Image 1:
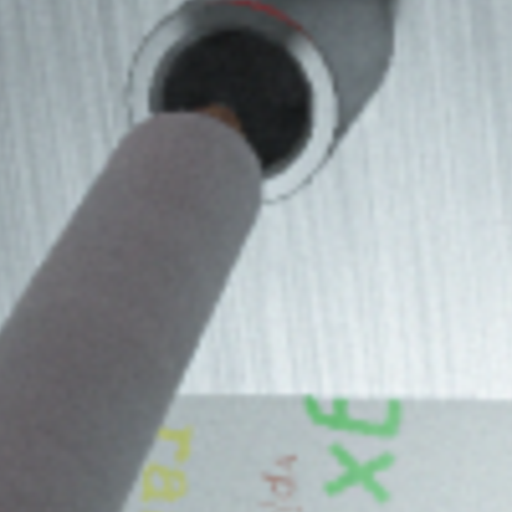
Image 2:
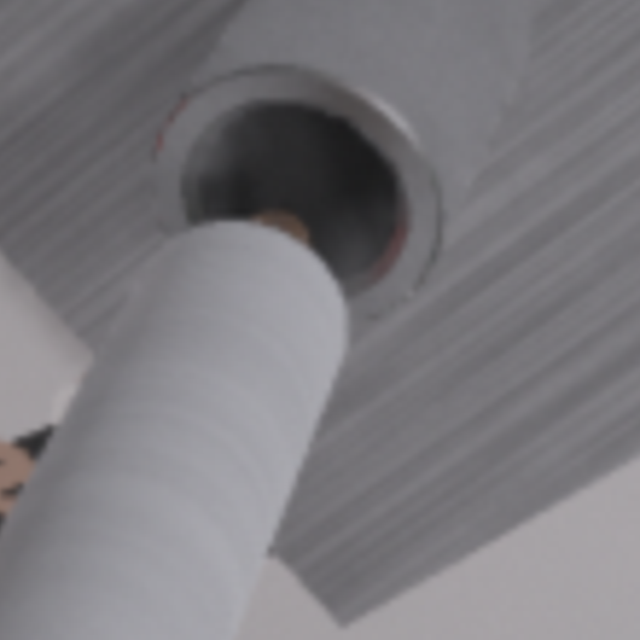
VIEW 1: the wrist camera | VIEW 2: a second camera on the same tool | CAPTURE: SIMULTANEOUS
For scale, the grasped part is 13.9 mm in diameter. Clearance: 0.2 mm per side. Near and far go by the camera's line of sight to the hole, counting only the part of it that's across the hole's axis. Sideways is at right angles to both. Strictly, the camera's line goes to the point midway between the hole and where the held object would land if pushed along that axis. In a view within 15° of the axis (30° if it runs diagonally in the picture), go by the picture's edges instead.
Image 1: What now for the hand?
Swing the grasped part's tail end 7 degrees up in the image, pivoting on its leading end. Then push it straight in.
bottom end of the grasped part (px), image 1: [227, 108]
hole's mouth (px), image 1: [232, 105]
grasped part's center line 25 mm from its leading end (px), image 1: [168, 217]
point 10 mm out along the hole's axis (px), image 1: [206, 132]
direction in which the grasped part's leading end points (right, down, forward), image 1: [0.03, -0.40, 0.91]
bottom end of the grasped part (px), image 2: [289, 214]
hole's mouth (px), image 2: [295, 202]
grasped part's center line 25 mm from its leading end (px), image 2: [217, 368]
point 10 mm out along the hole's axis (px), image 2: [256, 272]
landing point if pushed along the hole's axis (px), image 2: [295, 204]
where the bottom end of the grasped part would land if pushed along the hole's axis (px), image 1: [231, 104]
